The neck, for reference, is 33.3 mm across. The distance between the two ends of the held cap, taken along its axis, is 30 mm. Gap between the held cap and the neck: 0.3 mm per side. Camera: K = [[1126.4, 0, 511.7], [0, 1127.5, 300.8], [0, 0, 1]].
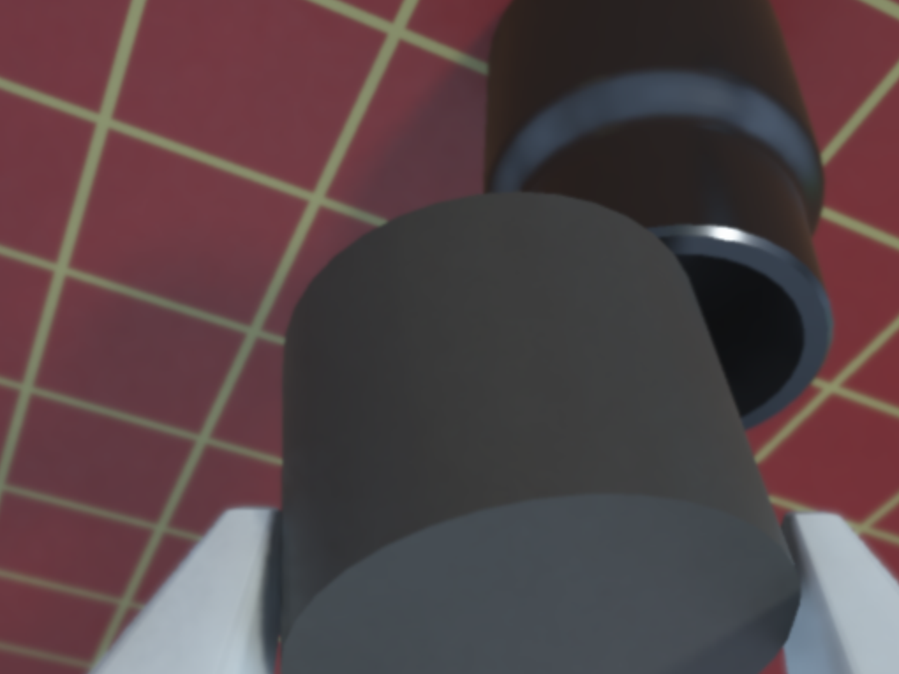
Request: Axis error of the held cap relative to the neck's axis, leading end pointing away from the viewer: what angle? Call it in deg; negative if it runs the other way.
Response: -1

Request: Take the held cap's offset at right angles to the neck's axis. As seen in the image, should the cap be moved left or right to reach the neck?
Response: Right

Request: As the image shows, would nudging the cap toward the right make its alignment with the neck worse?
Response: No

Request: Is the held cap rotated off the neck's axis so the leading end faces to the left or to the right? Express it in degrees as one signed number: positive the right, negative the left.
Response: -8

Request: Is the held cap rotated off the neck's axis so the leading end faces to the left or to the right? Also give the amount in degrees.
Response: left, 8°

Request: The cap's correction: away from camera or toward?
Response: Away from the camera.
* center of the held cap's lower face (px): (493, 353)
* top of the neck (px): (671, 352)
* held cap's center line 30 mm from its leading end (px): (545, 650)
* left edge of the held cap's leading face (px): (288, 386)
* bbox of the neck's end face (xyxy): [517, 235, 827, 448]
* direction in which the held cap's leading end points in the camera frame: [-0.14, -0.69, 0.71]
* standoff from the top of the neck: 9.2 mm
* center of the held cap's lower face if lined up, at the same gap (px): (680, 420)
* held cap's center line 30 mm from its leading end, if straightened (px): (486, 653)
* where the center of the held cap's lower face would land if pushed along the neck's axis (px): (494, 284)
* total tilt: 8°
